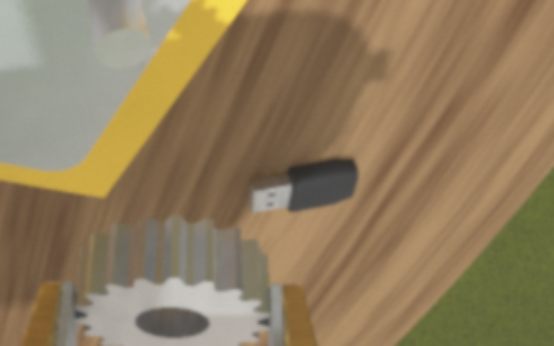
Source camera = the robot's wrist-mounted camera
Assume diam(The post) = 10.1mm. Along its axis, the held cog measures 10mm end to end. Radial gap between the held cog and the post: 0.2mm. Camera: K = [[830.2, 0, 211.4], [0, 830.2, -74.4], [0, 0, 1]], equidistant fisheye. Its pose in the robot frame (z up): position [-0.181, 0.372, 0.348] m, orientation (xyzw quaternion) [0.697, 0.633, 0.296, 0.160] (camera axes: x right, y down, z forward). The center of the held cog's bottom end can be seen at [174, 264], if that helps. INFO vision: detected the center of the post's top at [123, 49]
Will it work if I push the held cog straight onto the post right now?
No. Swing the held cog's rear end 12° right, pivoting on its leading end. Move the held cog 1.1 mm left and 1.5 mm to the near side. Then guide it straight on.
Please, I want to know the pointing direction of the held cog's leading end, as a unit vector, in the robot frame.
[0.01, 0.21, -0.98]
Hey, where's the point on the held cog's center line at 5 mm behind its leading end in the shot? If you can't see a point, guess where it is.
[173, 293]
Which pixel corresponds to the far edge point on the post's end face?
[126, 67]
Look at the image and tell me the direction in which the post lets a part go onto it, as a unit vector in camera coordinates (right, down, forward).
[-0.21, -0.60, 0.77]
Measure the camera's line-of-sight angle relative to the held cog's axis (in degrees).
61°
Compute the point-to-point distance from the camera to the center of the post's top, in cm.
15.1 cm
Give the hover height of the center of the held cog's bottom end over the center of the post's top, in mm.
44.3 mm
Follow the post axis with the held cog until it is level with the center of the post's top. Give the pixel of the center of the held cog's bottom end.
[130, 53]
